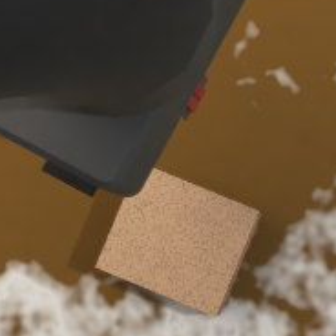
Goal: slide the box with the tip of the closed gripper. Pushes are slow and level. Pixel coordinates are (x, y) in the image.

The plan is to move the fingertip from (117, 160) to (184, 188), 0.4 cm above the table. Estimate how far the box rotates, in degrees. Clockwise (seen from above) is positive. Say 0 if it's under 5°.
28

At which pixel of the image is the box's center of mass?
(180, 239)
